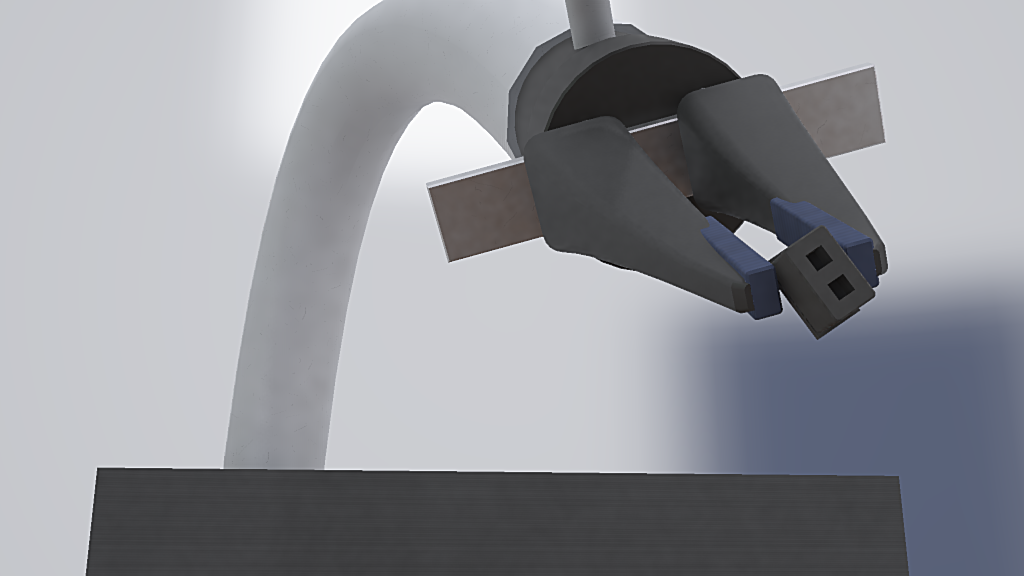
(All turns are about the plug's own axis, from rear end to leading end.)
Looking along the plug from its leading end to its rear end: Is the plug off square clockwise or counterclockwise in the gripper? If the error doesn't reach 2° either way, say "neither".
counterclockwise
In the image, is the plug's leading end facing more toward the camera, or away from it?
toward
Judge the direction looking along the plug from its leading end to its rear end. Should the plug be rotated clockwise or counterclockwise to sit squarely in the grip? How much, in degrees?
clockwise, 19°
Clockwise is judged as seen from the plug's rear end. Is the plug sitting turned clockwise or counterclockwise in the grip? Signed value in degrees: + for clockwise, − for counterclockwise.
19
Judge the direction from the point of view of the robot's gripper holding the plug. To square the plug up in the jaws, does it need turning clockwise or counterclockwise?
counterclockwise
